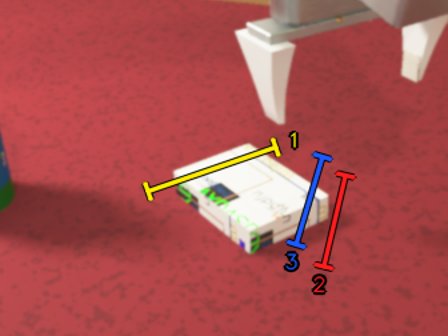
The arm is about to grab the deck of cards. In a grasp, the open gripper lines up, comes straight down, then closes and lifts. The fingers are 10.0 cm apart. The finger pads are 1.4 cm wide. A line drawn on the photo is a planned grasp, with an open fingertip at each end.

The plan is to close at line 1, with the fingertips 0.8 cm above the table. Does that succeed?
Yes
